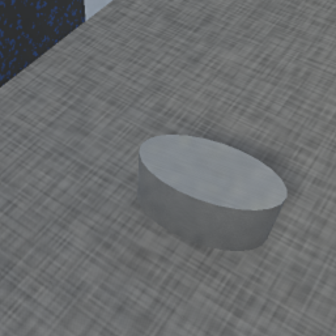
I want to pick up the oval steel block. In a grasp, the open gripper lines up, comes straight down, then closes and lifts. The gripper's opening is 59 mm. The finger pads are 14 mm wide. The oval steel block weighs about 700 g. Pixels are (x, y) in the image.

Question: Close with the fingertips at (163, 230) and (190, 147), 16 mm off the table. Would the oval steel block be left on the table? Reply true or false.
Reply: false
